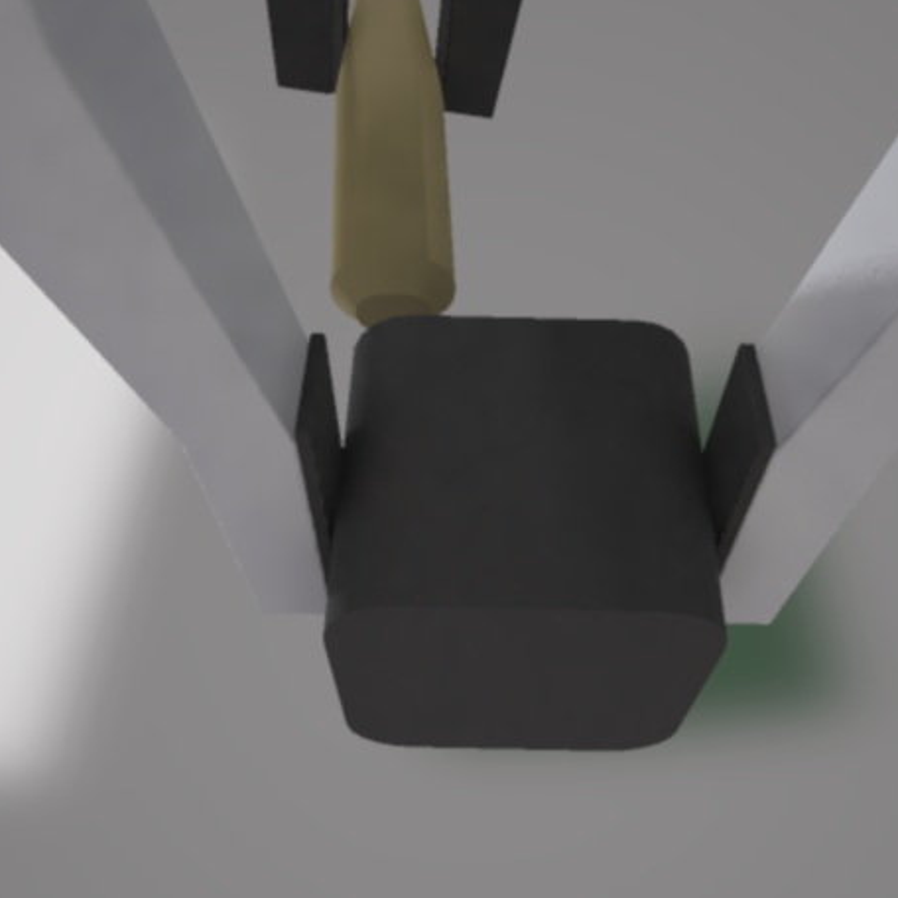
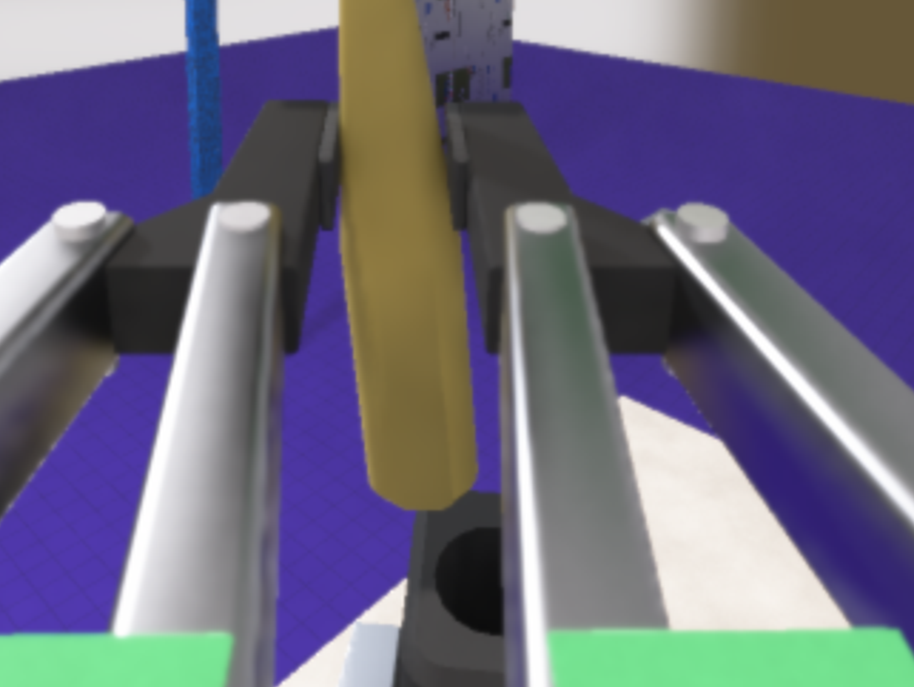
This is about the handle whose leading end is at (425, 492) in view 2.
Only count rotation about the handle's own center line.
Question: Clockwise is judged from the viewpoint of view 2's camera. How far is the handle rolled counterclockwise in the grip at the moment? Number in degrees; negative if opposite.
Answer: -4.4
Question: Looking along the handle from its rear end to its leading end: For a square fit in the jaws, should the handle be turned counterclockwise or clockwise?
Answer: Counterclockwise
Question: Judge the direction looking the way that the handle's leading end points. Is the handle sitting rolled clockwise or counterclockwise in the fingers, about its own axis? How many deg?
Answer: Clockwise, 4.4°
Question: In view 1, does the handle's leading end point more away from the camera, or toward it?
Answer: Toward
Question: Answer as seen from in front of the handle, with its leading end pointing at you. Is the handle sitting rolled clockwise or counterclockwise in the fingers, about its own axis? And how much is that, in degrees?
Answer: Counterclockwise, 4.4°
